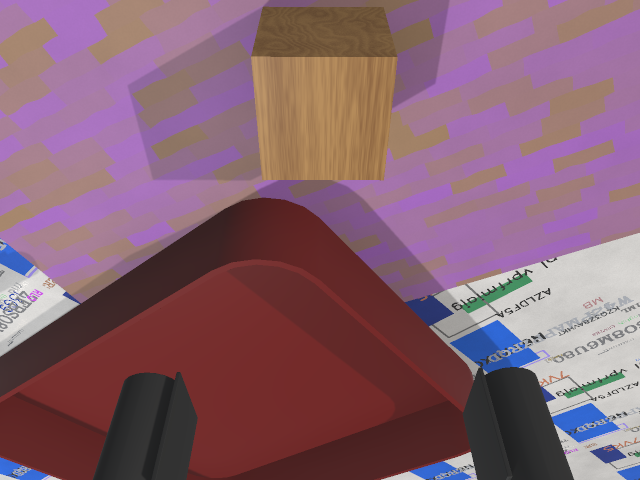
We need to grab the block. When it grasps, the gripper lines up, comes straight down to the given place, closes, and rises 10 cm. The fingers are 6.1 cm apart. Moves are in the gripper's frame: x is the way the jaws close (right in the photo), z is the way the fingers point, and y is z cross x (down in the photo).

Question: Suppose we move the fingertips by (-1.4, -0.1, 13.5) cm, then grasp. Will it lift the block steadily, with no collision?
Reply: No

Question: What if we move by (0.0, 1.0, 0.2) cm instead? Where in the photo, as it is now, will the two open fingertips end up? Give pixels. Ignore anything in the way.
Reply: (199, 412) and (460, 408)

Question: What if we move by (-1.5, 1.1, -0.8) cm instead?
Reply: (126, 456) and (402, 453)

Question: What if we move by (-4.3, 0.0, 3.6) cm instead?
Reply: (55, 279) and (279, 275)
